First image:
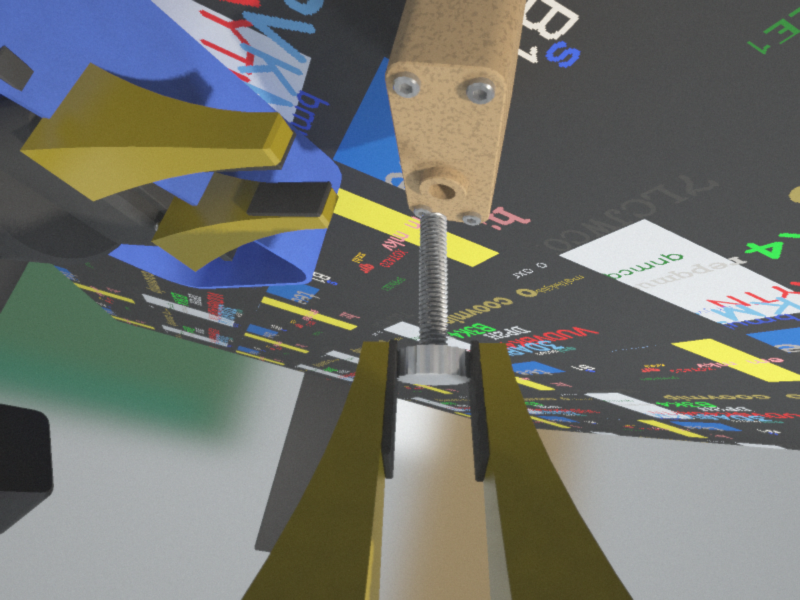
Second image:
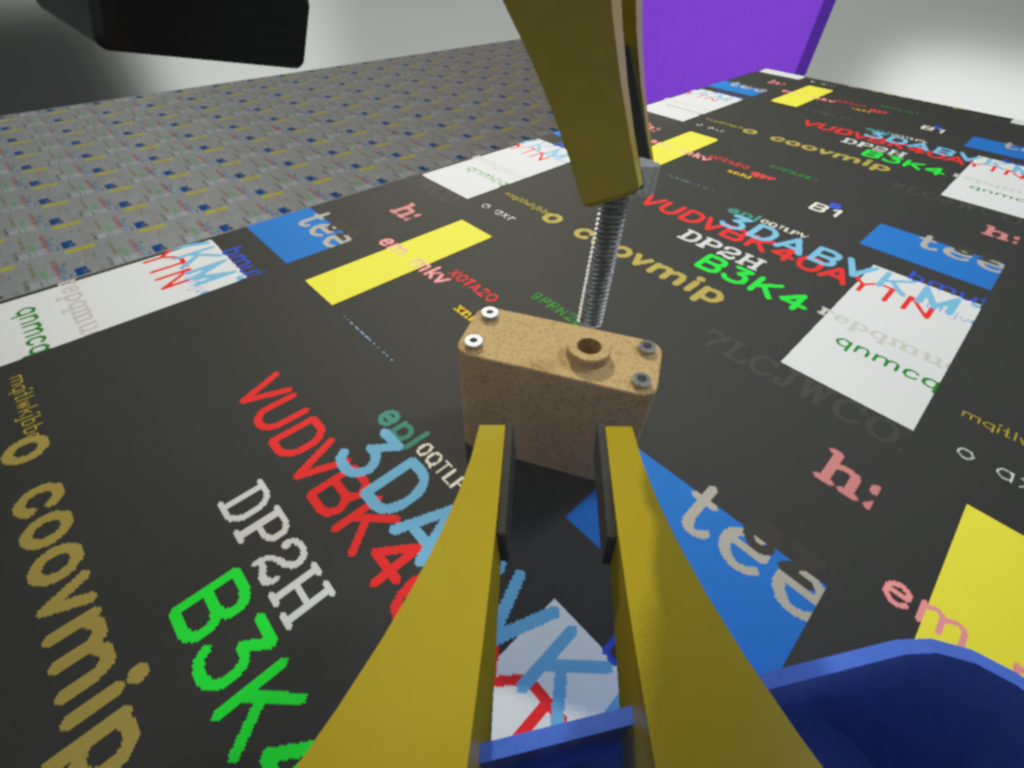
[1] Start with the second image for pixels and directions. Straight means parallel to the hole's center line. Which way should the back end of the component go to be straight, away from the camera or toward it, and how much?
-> Toward the camera, 11 degrees.

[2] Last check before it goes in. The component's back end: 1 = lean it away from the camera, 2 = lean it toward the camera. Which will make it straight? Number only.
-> 2

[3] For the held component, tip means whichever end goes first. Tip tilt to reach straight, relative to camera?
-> 11° away from the camera.

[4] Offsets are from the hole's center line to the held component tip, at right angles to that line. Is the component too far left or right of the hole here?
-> left

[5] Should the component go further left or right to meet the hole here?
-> right
